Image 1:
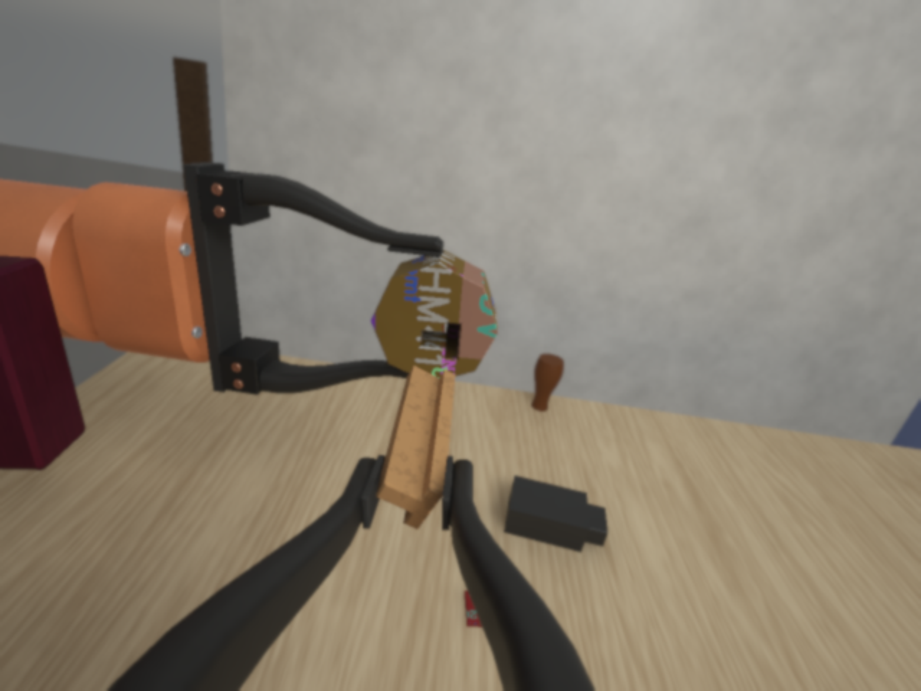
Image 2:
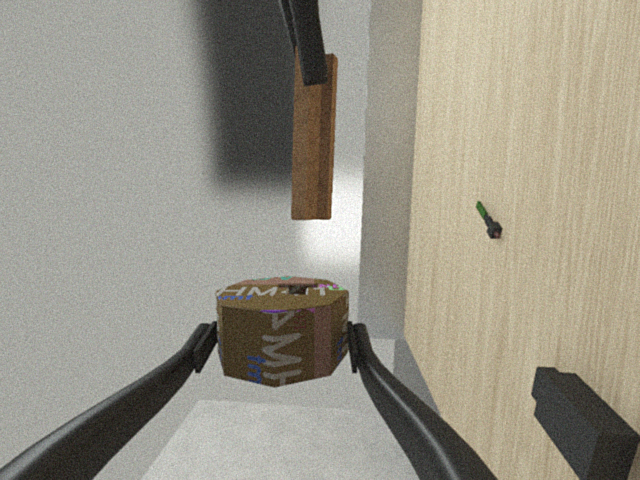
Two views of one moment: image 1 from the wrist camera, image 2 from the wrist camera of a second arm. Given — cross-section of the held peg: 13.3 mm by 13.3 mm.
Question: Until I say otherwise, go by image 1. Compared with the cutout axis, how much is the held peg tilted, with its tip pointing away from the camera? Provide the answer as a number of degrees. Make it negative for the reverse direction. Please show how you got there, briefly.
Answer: If it were straight, the held peg would be seen about 28° from end-on
It's seen about 30° from end-on
Its back end leans 30 - 28 = 2° farther from the camera, so its tip points closer to the camera
=> -2

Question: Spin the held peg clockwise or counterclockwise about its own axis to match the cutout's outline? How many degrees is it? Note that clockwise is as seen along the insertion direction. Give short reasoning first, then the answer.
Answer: Across its tip, its midline runs from (411, 371) to (444, 388)
Matched to the cutout, that would run from (409, 378) to (446, 381)
So it's rolled about 25° clockwise
=> 25° counterclockwise

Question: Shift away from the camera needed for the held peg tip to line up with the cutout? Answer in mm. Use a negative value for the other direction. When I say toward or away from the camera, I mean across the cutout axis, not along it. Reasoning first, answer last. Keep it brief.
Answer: Image 1: tip at (428, 379), cutout at (439, 340)
Image 2: tip at (306, 219), cutout at (297, 288)
Let g be the gap along the axis, d the offset away from image 1's camera, and s the offset to the right in image 1
s ≈ -1.1 mm
In image 1 it looks 13.5 mm out along the axis: 0.4 g + 0.92 d + 0.01 s = 13.5
In image 2 it looks 23.9 mm out along the axis: 0.97 g - 0.05 d + 0.25 s = 23.9
Solving: g = 25.1 mm, d = 3.8 mm
=> -3.8
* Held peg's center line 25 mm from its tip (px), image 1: (420, 423)
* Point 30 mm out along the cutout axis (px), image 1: (432, 377)
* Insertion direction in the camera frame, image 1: [0.04, -0.40, 0.92]
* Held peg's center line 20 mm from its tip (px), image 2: (308, 162)
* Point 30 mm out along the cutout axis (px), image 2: (296, 206)
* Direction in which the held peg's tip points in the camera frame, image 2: [-0.04, 0.99, 0.10]
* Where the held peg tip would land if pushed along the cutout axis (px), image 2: (307, 289)
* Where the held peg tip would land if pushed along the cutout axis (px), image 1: (434, 349)
